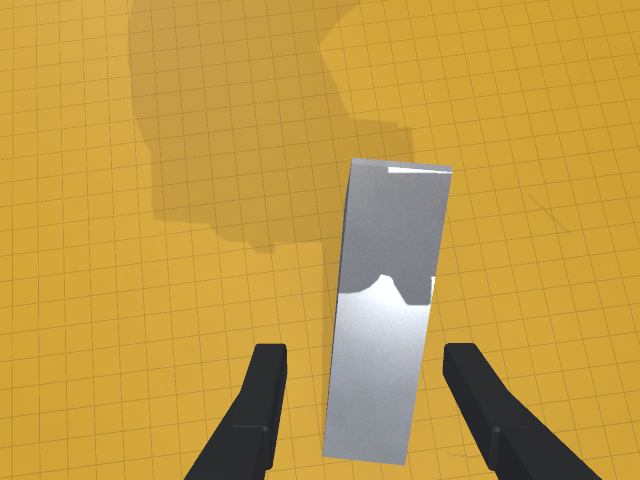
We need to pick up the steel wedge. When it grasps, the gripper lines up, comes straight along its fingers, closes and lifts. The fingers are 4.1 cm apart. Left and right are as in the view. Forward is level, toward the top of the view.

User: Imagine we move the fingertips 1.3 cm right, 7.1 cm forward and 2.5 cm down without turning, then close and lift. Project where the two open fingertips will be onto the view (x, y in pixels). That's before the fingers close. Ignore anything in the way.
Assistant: [334, 146] and [449, 145]

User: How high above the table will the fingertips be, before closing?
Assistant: 3.2 cm

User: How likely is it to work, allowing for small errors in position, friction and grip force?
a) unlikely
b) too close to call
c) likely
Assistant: a

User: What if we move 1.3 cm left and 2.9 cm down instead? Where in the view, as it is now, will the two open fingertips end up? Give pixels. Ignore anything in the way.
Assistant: [256, 349] and [378, 349]

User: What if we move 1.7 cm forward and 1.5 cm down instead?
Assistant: [292, 297] and [426, 296]

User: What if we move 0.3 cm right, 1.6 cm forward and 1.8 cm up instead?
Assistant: [293, 294] and [474, 293]

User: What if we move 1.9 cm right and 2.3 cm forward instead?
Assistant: [357, 271] and [507, 271]
